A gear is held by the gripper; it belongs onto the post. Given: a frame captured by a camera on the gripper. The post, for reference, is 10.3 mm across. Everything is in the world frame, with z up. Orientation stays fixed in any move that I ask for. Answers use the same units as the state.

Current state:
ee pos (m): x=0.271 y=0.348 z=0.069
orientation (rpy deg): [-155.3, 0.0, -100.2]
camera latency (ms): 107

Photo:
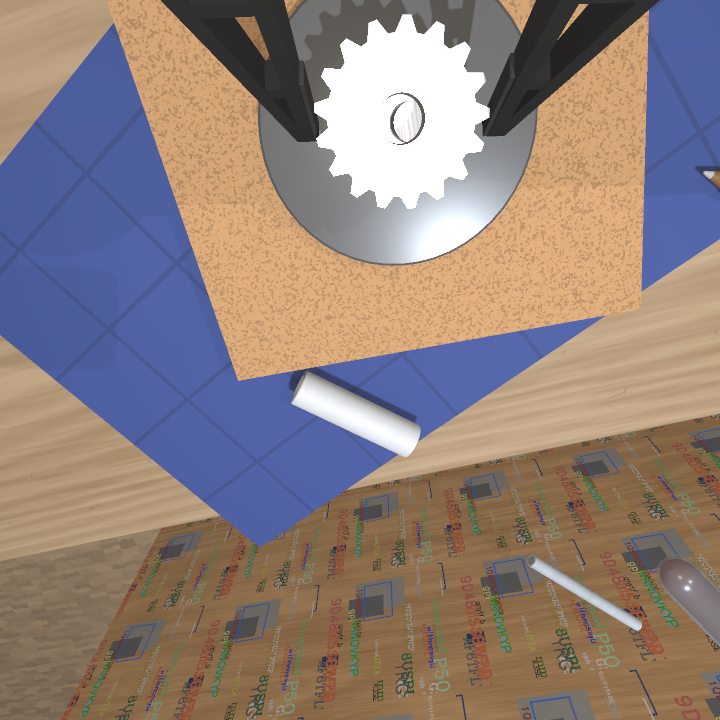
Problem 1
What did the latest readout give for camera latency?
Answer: 107 ms
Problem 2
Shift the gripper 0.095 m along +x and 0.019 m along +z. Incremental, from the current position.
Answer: x=0.095 y=0.000 z=0.019
